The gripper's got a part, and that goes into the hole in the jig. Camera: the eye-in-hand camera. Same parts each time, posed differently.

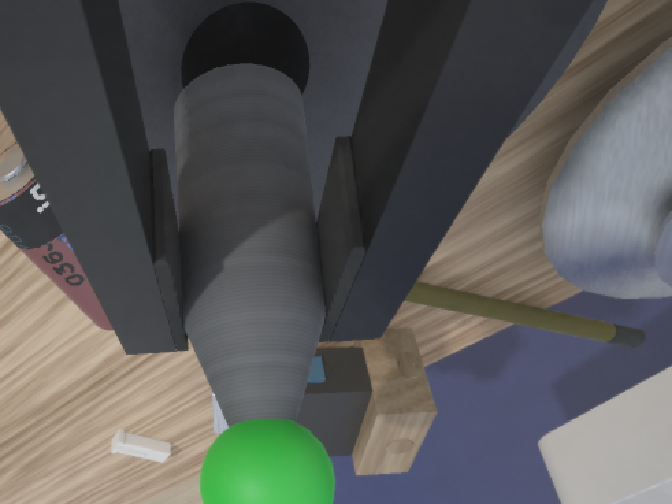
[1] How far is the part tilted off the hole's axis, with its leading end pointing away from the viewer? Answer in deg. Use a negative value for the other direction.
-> -22
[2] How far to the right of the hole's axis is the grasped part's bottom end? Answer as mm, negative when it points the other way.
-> -2.3
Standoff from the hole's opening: 8.2 mm

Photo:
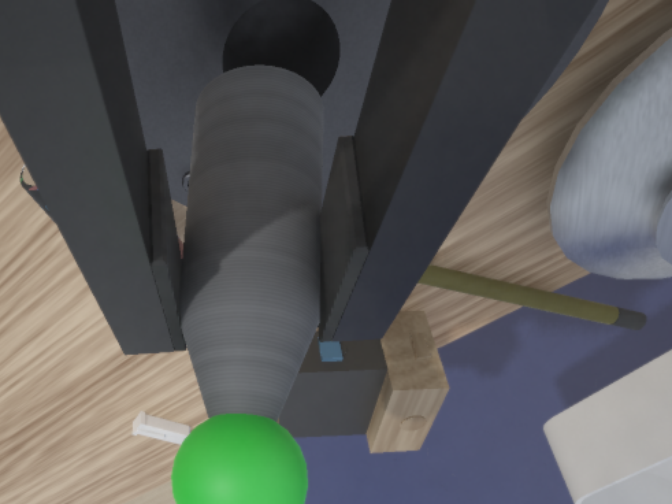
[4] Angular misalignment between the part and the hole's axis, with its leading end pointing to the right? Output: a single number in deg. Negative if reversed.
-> +11
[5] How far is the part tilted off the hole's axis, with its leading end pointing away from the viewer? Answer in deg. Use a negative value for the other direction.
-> -18
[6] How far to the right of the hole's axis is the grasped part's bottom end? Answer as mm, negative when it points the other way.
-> -6.1
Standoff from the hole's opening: 20.7 mm

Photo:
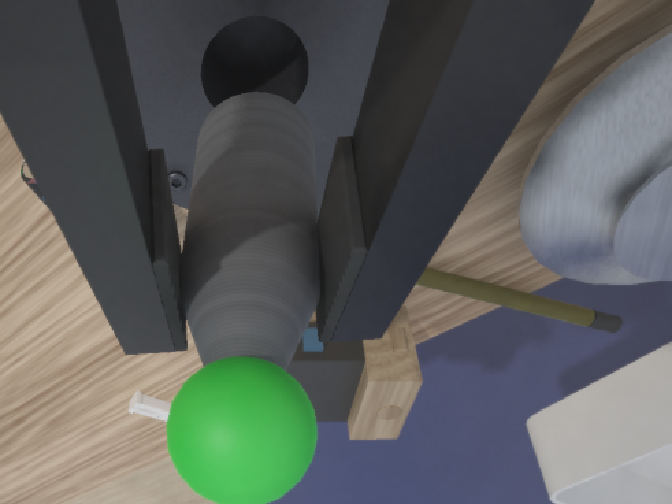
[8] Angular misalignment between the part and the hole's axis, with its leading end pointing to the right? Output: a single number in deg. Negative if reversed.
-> +3
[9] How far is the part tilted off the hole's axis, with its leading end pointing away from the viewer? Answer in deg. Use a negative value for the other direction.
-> +1
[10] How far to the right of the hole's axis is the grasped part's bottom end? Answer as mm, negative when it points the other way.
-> -0.5
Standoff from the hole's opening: 25.3 mm

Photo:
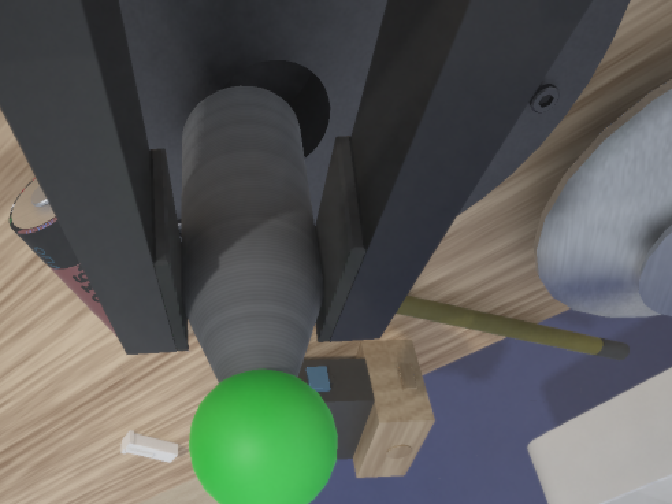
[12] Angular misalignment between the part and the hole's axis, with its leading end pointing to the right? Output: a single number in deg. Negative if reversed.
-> +2
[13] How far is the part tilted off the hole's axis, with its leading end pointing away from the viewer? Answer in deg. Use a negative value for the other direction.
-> -3
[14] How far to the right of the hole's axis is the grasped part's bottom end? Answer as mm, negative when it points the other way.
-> -6.8
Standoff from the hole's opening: 5.9 mm

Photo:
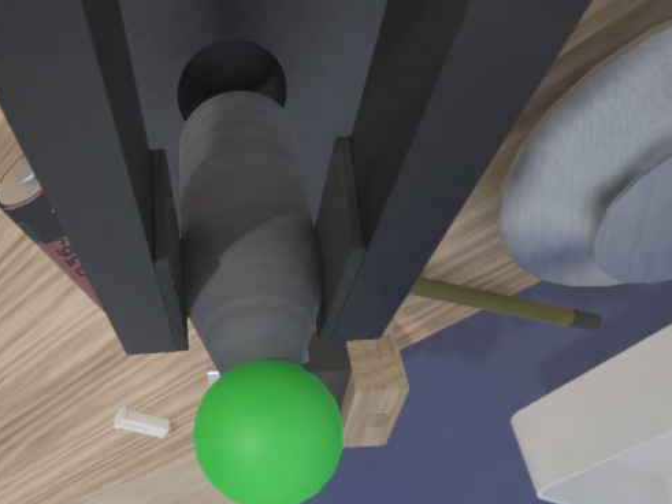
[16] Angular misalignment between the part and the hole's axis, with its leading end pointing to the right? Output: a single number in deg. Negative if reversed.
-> 0
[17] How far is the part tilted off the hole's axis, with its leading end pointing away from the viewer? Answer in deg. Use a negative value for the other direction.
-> 0
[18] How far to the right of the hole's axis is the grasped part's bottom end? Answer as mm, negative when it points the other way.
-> 0.0
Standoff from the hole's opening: 19.0 mm

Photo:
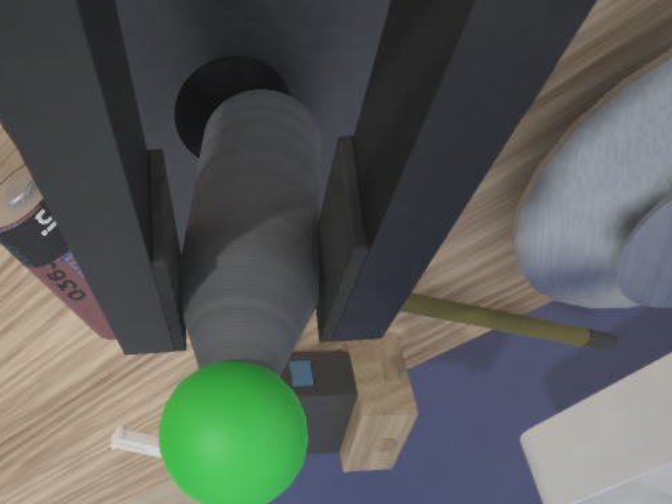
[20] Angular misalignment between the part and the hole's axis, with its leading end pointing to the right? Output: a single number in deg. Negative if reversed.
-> +8
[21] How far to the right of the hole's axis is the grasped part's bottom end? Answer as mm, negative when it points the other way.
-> +5.1
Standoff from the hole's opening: 6.5 mm

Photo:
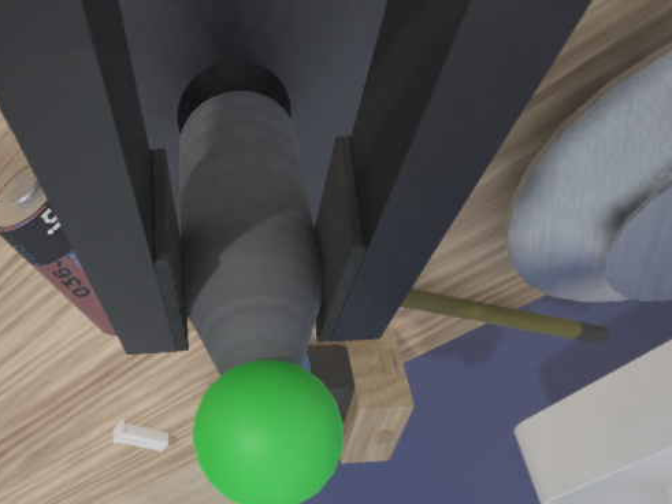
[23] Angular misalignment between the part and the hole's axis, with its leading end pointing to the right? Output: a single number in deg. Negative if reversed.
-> 0
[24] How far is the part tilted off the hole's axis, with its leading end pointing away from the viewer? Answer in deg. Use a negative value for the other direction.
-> 0
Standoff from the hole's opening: 9.9 mm

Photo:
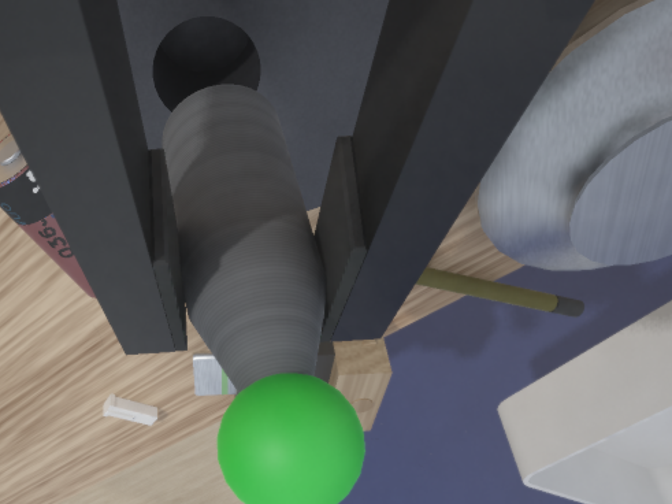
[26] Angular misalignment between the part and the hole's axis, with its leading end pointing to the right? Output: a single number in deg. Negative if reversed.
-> -5
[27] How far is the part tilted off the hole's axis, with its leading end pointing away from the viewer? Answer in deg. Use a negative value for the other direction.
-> -5
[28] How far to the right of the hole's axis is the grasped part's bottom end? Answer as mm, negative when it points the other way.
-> +2.1
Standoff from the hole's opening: 26.4 mm
